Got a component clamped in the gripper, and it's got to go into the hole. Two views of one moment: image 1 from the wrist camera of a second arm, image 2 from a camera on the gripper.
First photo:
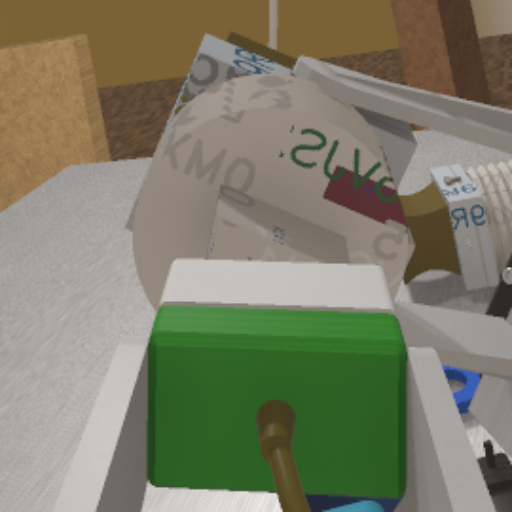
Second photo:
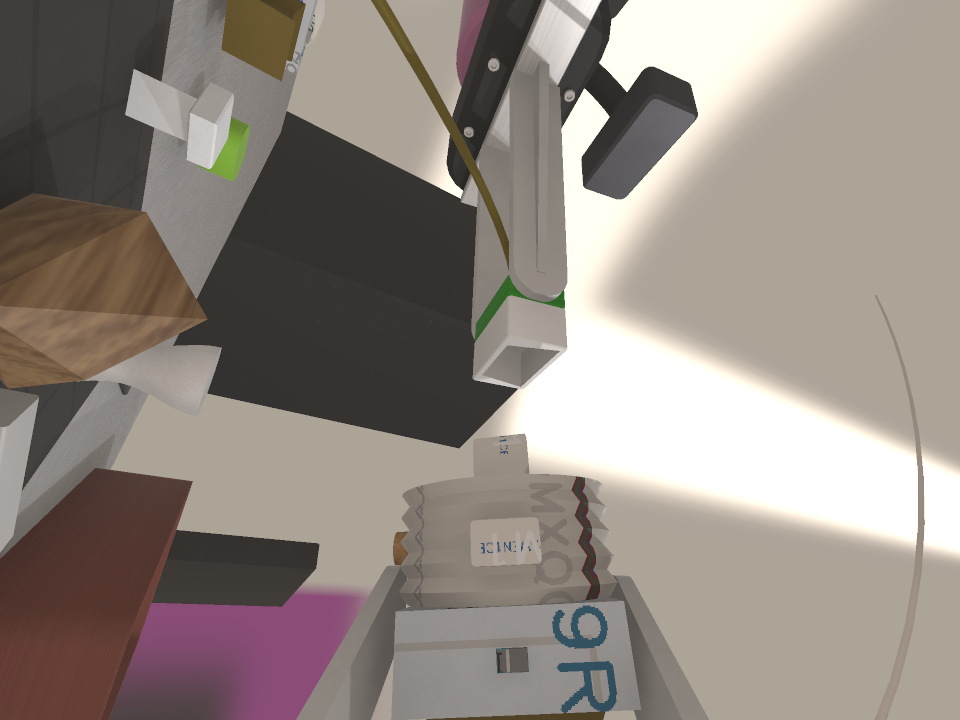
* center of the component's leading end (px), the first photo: [268, 277]
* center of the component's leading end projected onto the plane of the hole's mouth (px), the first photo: [266, 355]
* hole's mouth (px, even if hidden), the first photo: [277, 325]
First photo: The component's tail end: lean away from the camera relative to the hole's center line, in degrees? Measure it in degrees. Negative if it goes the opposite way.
-5
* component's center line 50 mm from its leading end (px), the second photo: [511, 647]
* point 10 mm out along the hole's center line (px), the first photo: [277, 295]
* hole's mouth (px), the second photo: [516, 365]
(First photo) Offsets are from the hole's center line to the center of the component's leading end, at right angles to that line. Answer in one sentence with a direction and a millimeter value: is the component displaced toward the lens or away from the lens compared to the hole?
It is displaced 4.7 mm away from the lens.
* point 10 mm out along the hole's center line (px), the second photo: [516, 394]
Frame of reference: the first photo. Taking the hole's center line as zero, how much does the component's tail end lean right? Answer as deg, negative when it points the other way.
-1
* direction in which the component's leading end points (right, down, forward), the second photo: [-0.04, -0.89, 0.45]
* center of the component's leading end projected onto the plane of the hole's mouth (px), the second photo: [501, 365]
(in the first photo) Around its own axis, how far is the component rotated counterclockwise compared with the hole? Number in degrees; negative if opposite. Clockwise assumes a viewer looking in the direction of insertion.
23
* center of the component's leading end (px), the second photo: [499, 446]
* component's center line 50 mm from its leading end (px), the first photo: [269, 168]
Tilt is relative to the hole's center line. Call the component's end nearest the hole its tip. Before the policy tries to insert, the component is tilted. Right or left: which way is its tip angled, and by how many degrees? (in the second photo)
Left, 5 degrees
